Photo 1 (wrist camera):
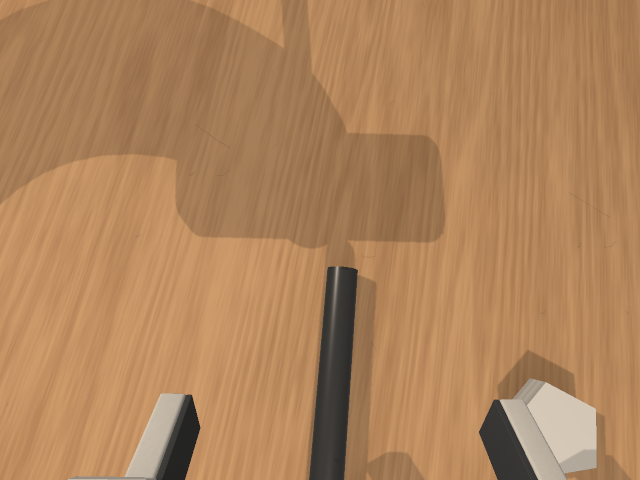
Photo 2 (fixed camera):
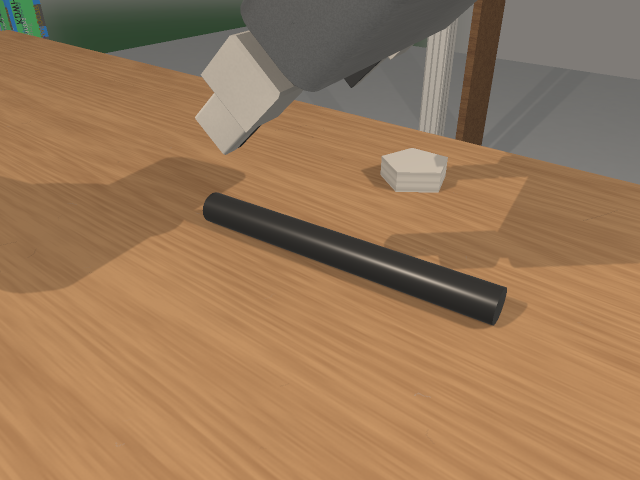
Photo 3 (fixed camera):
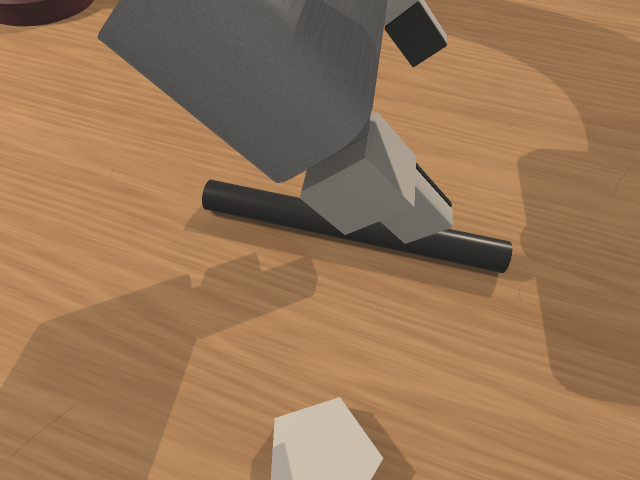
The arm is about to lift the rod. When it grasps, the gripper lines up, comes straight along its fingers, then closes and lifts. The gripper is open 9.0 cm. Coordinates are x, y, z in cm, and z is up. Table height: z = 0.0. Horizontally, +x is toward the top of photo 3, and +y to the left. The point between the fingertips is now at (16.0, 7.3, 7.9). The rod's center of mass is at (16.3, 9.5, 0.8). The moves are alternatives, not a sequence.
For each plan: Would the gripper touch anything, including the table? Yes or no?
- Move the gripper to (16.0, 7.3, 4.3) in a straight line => No
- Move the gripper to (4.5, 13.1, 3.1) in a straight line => No
